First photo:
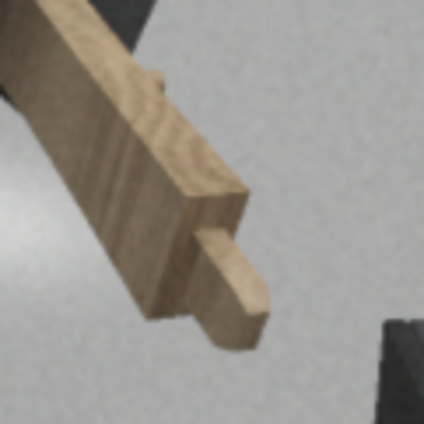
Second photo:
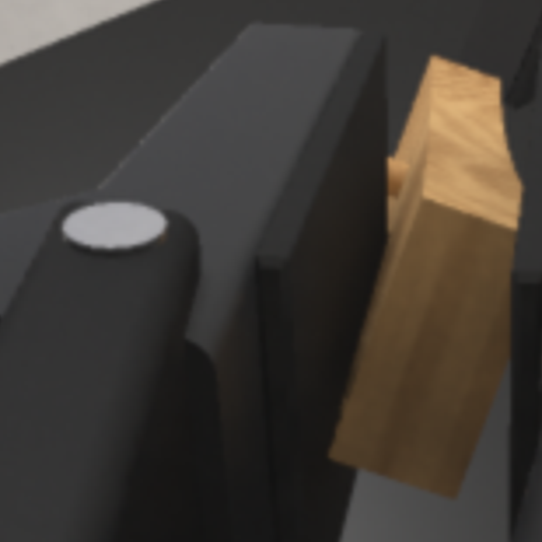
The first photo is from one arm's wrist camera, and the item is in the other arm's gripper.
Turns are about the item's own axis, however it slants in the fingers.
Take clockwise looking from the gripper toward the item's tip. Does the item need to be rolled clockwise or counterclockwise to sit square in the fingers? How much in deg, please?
Counterclockwise, 18°
